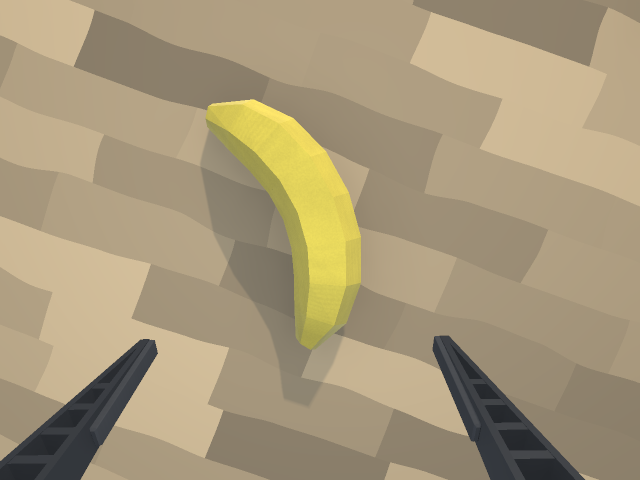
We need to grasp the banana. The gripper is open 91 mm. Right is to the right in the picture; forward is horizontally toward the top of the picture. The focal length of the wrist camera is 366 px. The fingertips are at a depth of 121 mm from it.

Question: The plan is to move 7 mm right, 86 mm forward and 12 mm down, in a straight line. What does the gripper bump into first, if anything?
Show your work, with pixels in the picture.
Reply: Path of the gripper's tip: [294, 344] to [315, 92]
Height above the table: 71 mm to 59 mm
Nothing is in the way.
Answer: Nothing

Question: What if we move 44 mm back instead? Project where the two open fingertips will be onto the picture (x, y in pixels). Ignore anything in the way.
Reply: [159, 475] and [430, 473]

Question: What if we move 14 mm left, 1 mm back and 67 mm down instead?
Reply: [189, 303] and [366, 301]

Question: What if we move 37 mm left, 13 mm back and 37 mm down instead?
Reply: [111, 345] and [321, 343]

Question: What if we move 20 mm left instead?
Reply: [96, 345] and [371, 342]
